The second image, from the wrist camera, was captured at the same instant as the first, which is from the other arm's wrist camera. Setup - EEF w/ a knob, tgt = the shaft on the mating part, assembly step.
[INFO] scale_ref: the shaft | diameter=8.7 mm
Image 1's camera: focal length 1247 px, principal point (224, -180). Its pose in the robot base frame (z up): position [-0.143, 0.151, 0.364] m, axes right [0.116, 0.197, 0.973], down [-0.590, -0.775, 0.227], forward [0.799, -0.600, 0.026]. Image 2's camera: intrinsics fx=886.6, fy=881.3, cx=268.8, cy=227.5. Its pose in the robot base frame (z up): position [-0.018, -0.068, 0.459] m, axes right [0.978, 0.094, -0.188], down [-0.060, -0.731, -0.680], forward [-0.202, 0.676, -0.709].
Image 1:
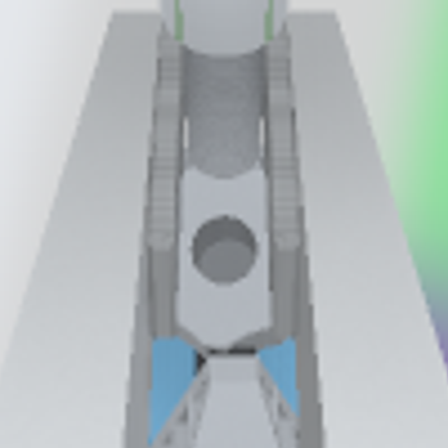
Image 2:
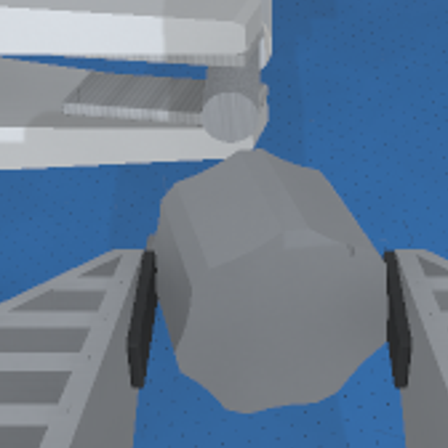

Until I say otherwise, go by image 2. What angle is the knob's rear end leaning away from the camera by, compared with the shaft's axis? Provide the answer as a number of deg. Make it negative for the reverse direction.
-4
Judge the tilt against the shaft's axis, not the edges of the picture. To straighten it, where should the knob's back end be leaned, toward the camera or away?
It should be leaned away from the camera.
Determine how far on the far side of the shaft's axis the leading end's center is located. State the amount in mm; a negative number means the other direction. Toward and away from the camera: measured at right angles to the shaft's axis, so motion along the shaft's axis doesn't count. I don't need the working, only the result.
-0.4
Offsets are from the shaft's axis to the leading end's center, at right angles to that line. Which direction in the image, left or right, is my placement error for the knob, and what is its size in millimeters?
Right, 3.0 mm
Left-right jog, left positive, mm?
3.0 mm
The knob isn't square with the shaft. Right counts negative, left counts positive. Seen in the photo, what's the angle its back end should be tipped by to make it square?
15°
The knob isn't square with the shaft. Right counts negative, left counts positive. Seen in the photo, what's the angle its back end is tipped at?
-15°
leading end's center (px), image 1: (224, 249)
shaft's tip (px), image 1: (223, 145)
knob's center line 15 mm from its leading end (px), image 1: (228, 270)
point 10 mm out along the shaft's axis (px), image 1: (223, 190)
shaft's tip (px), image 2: (229, 117)
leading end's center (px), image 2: (245, 237)
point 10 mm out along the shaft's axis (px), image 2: (227, 151)
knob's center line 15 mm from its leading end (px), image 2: (279, 309)
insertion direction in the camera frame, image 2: [0.00, -0.58, 0.81]
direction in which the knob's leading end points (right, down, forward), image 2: [-0.27, -0.51, 0.81]
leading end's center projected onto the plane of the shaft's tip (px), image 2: (249, 116)
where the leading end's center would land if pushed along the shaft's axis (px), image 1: (224, 123)
